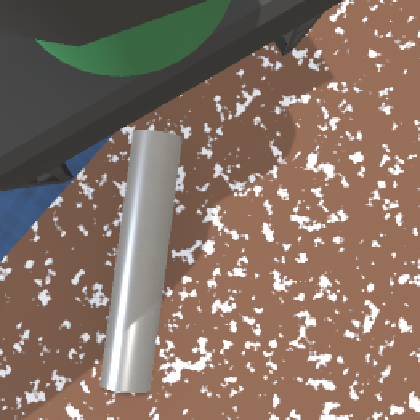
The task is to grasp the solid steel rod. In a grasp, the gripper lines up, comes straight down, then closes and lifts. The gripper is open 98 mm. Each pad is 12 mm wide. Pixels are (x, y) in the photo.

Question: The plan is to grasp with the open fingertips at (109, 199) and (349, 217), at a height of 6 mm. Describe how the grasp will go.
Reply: It's held firmly, and lifts cleanly.
